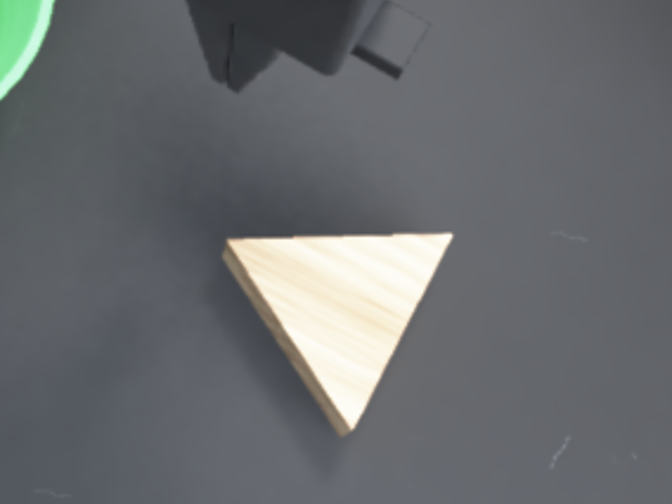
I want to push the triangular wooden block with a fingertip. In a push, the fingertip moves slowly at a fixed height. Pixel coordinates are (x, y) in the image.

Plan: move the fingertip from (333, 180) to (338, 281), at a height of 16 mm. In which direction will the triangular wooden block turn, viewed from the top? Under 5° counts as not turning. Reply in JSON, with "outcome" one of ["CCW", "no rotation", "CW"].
{"outcome": "no rotation"}
